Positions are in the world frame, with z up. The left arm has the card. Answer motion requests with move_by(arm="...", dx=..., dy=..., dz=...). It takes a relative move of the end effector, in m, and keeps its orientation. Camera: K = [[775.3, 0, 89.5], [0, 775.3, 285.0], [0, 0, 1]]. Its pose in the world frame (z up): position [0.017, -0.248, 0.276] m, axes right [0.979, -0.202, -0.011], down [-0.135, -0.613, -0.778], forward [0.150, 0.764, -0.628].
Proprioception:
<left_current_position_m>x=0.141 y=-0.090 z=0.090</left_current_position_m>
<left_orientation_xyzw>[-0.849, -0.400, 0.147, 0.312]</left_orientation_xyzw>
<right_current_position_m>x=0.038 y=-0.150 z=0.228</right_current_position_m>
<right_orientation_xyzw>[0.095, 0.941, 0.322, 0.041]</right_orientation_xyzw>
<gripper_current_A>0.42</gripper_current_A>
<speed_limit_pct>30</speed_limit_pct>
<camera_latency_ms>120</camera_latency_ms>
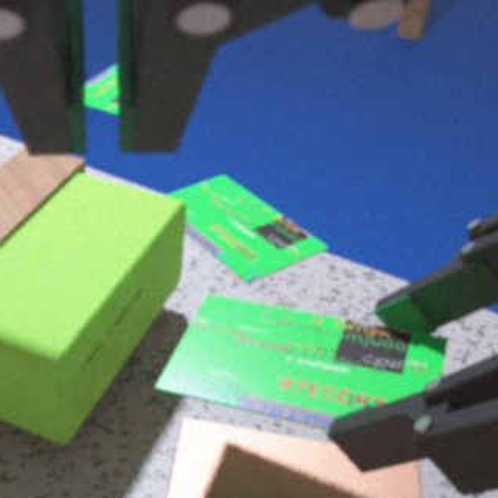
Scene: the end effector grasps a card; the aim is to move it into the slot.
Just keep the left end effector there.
move_by(arm="left", dx=0.000, dy=0.000, dz=0.000)
